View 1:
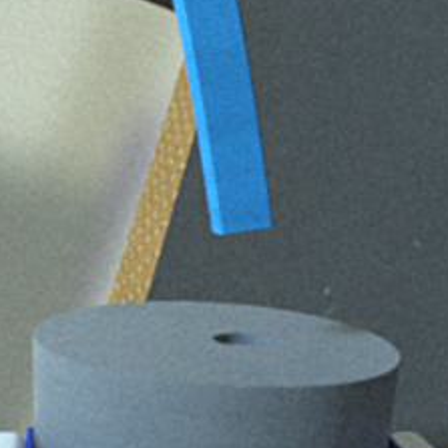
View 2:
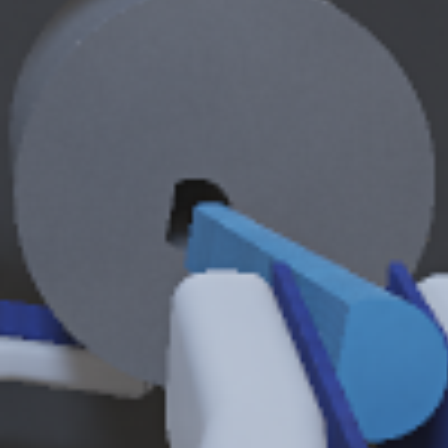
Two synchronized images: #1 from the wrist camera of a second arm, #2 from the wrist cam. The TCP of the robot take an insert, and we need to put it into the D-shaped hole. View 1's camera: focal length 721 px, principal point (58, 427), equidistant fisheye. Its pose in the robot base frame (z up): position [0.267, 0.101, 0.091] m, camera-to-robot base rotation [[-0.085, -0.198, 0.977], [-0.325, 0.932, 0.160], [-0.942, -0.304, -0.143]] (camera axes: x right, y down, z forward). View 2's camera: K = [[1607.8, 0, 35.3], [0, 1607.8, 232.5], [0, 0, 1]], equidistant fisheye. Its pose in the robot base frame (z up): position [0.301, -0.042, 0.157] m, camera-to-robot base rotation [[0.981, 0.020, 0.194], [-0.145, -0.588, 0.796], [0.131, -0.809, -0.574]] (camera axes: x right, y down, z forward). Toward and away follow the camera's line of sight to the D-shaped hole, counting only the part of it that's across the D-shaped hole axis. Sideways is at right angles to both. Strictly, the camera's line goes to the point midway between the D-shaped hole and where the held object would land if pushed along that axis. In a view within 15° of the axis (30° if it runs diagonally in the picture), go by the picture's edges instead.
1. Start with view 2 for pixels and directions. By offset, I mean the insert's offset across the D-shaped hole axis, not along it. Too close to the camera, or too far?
Too close.

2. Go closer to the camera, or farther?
Farther.

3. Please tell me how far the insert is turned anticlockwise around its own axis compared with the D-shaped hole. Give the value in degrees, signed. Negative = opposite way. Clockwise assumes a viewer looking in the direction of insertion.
0

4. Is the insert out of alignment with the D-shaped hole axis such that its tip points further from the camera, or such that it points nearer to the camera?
further

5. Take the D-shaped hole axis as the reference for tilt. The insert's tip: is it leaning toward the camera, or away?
away
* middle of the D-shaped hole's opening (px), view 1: (245, 340)
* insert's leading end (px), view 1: (243, 227)
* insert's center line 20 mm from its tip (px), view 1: (217, 62)
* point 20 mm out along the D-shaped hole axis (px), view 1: (253, 178)
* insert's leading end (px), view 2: (209, 239)
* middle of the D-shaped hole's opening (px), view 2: (193, 215)
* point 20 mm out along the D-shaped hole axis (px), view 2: (219, 268)
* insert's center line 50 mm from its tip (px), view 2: (282, 295)
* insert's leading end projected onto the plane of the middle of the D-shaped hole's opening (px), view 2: (192, 203)
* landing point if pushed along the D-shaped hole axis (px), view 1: (237, 340)

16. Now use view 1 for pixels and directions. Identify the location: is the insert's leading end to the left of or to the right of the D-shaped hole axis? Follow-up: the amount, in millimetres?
left, 1.1 mm

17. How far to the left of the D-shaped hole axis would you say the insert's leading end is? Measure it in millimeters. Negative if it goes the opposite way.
1.1
